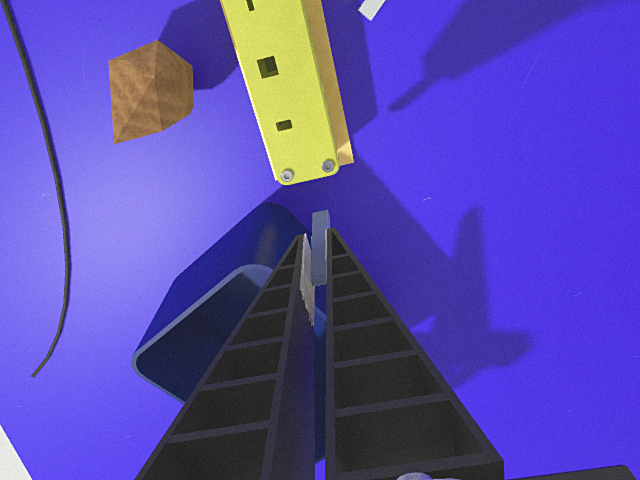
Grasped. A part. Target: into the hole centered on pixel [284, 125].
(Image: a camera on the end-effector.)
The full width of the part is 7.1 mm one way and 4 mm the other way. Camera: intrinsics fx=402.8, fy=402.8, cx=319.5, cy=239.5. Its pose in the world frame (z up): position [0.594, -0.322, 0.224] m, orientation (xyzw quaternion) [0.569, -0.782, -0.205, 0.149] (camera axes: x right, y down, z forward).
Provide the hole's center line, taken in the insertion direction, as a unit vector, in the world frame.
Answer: [0.00, 0.00, -1.00]
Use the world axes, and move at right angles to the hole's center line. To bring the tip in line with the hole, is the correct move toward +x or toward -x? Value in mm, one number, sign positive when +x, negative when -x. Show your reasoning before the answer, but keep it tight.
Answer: Move to the right ≈ -21.1 mm, along [-0.43, -0.90, 0.00]
Move further from the camera ≈ -30.0 mm, along [-0.90, 0.43, 0.00]
x: -21.1 × -0.43 + -30.0 × -0.9 = 36.1 mm
Final answer: 36.1
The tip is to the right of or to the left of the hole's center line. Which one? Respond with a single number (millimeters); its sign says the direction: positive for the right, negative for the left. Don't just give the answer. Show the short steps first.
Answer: Tip at (321, 214), hole at (284, 125)
Gap along the axis ≈ 27.4 mm
Pushed straight in, it lands at (321, 190)
Its miss has a component of 44.0 px to the right
Scale that way ≈ 2.08 px/mm
Offset = 44.0 / 2.08 = 21.2 mm
Final answer: 21.2
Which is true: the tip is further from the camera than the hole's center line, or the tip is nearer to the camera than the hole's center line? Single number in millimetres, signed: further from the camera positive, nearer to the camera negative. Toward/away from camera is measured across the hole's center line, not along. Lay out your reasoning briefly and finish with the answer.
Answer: Tip at (321, 214), hole at (284, 125)
Gap along the axis ≈ 27.4 mm
Pushed straight in, it lands at (321, 190)
Its miss has a component of 60.3 px further from the camera
Scale that way ≈ 2.01 px/mm
Offset = 60.3 / 2.01 = 30.0 mm
Final answer: 30.0
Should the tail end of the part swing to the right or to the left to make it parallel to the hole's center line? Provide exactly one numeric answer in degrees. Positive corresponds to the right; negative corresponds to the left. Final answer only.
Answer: 0
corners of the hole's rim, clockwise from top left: (275, 122), (290, 119), (292, 128), (277, 131)
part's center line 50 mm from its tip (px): (321, 280)
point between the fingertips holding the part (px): (320, 247)
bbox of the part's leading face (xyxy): [313, 210, 328, 219]
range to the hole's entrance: 19.4 cm
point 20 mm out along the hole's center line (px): (280, 137)
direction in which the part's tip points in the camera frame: [0.00, -0.49, 0.87]
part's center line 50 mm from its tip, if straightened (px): (321, 280)
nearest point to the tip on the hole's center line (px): (278, 142)
